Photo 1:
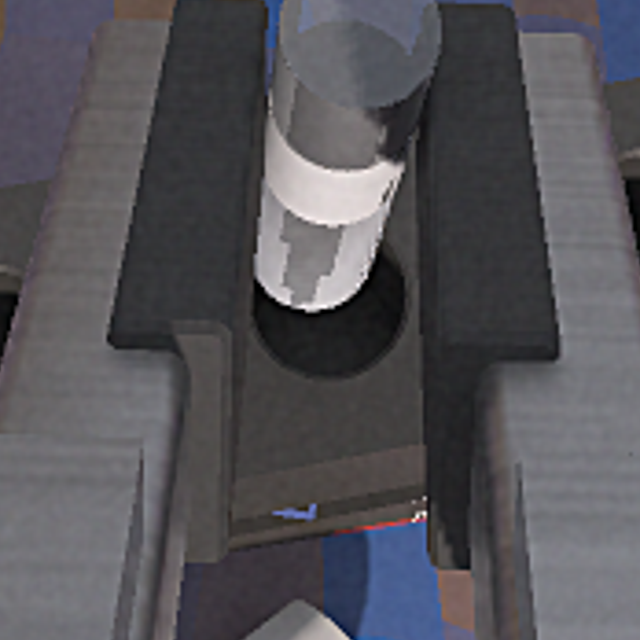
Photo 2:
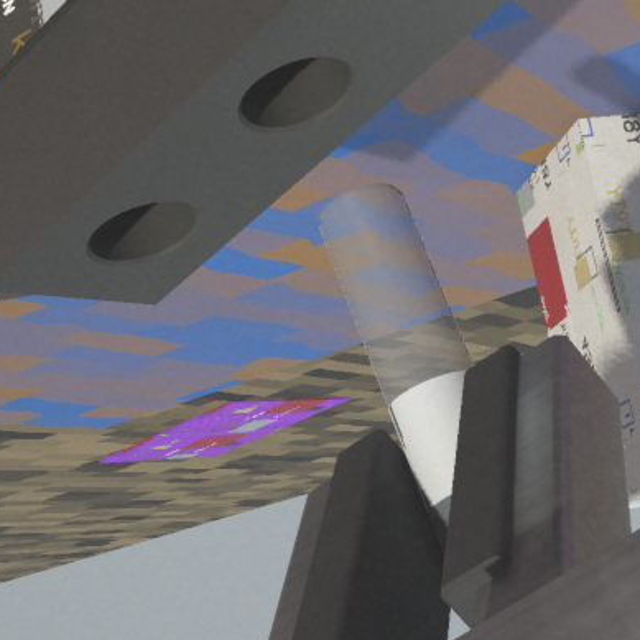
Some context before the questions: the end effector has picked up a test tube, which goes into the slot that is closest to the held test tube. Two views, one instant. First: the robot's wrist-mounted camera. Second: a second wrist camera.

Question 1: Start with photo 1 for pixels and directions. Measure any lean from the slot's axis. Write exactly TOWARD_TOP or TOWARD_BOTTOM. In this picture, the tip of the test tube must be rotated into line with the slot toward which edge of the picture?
TOWARD_TOP

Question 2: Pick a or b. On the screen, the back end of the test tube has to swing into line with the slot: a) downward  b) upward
a

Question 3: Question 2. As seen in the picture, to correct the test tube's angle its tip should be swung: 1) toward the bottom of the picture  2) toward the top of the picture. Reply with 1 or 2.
2

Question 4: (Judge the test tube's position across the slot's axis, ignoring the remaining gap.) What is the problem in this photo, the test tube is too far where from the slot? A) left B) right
A

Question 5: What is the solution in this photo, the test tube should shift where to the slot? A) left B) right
B

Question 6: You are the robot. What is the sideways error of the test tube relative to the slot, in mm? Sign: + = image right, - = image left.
-2.0 mm

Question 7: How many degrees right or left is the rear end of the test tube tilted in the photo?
2° right.

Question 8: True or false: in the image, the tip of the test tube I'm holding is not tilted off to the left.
False

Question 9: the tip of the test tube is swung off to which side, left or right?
left
